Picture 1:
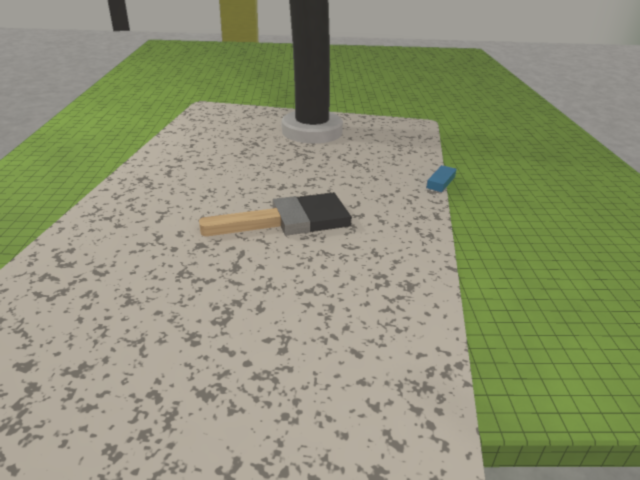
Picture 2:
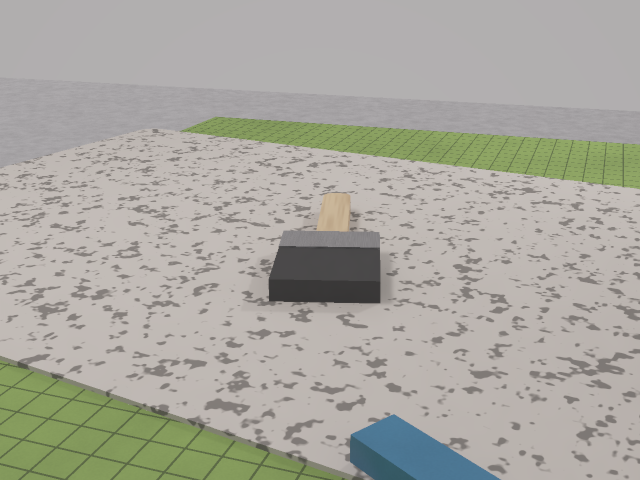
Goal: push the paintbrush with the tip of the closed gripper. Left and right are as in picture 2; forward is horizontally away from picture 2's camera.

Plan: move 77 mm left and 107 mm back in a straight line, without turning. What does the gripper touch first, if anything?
Nothing
